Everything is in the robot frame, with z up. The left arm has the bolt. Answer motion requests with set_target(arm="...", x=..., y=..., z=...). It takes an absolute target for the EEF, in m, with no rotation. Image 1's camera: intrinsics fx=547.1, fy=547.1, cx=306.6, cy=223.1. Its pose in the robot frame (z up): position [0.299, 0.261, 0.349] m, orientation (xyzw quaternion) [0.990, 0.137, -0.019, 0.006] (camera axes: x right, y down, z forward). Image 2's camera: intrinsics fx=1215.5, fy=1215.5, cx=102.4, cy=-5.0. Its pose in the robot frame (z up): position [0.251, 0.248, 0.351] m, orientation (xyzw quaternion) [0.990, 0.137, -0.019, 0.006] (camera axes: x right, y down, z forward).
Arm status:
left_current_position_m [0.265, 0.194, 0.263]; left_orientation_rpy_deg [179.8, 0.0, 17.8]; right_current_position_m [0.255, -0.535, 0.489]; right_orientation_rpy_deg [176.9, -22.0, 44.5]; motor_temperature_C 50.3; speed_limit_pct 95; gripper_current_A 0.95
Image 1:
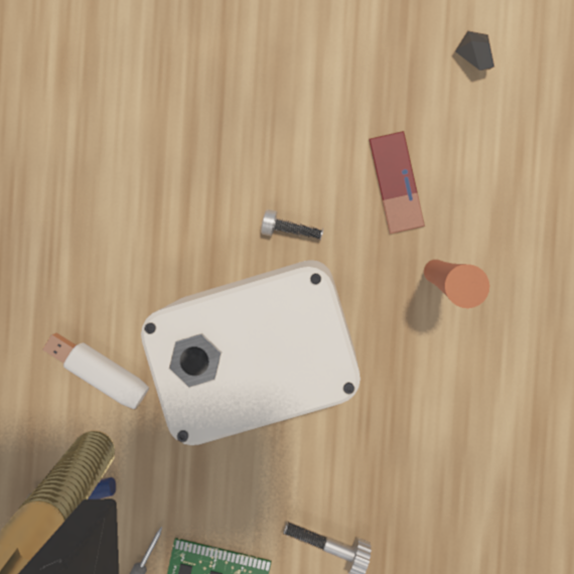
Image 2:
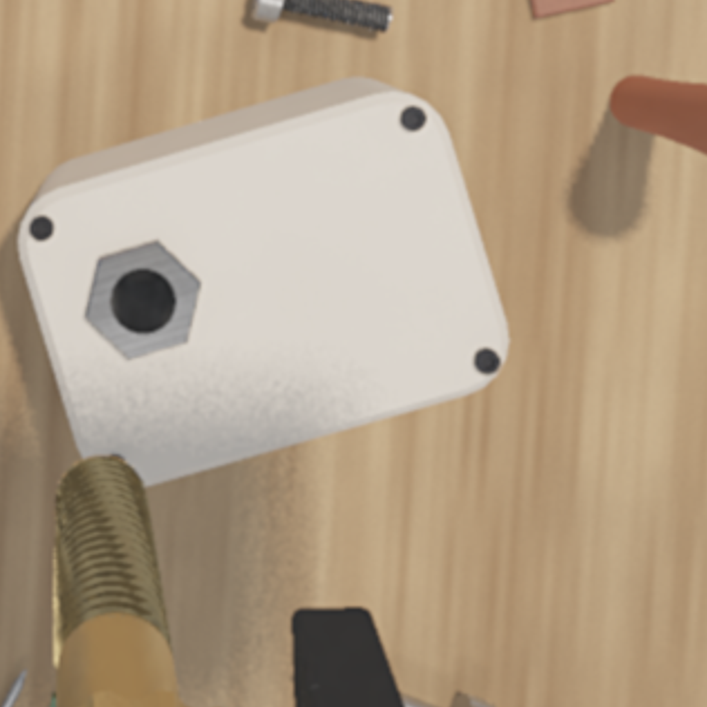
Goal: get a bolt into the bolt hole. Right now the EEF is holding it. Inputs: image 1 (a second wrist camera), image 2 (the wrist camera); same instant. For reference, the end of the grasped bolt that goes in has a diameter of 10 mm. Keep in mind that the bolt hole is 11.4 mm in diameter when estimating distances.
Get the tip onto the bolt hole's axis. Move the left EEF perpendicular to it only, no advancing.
set_target(arm="left", x=0.269, y=0.195, z=0.263)
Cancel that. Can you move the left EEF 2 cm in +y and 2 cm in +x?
set_target(arm="left", x=0.285, y=0.214, z=0.263)
